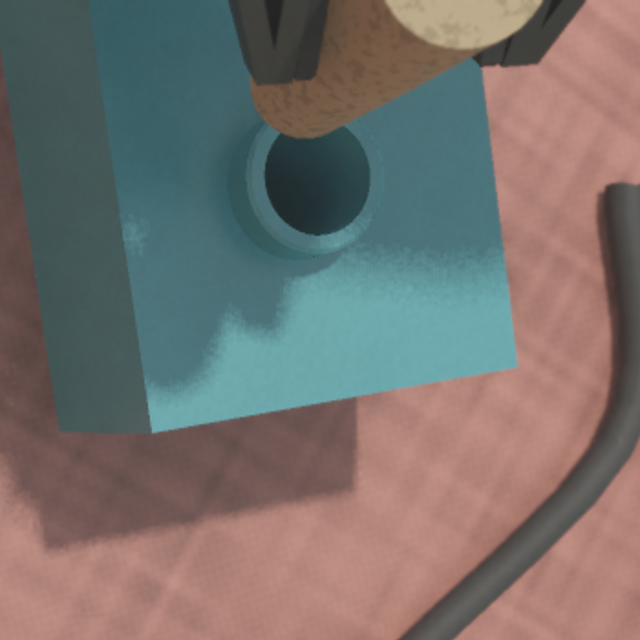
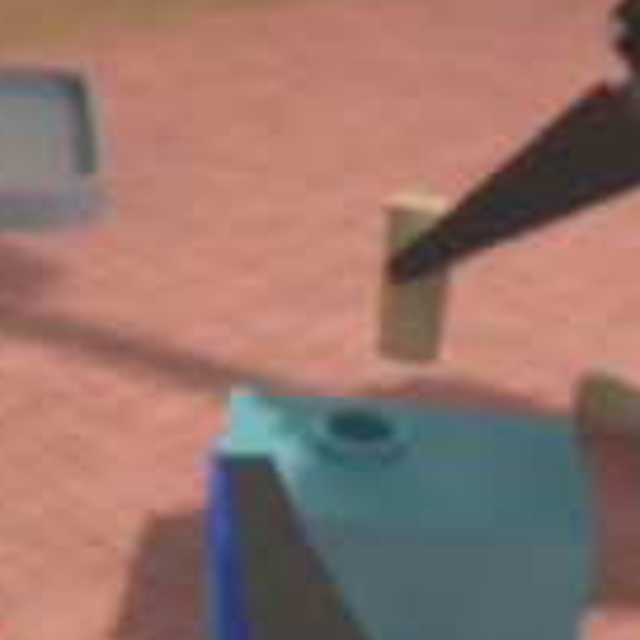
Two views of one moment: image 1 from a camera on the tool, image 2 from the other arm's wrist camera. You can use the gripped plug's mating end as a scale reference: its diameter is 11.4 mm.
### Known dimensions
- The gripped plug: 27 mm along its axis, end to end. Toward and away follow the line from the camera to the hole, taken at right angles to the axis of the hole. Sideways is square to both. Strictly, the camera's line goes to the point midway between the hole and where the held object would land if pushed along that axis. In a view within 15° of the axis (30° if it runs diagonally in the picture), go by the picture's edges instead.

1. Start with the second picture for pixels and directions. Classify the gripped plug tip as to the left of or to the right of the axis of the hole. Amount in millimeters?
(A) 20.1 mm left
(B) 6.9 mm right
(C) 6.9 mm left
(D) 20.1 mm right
B
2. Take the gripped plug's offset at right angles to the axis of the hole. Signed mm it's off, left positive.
-6.9 mm
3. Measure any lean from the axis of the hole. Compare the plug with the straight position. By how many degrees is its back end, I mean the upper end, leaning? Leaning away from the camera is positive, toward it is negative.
+9.2°
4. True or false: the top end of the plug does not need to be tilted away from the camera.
True
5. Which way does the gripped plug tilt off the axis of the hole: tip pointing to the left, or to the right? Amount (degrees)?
0.6° left
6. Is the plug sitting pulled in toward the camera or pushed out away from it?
Pushed out away from the camera, 7.0 mm.
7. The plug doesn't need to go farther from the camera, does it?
No, it doesn't.
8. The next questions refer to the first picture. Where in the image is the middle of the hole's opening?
(317, 176)
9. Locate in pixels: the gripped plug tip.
(305, 81)
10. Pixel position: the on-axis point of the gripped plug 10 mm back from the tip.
(354, 43)
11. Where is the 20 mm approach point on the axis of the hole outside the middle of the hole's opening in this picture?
(451, 121)
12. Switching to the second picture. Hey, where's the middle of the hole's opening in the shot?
(359, 427)
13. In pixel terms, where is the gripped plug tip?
(407, 356)
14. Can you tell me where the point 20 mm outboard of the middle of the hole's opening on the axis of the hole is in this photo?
(369, 318)
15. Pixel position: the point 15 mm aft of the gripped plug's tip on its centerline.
(416, 270)
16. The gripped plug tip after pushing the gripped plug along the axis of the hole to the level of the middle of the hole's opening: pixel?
(402, 413)
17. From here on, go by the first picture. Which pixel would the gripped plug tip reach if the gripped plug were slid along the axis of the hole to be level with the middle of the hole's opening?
(247, 115)
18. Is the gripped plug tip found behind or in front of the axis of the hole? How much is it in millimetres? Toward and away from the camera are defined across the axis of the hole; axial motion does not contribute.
4.5 mm in front
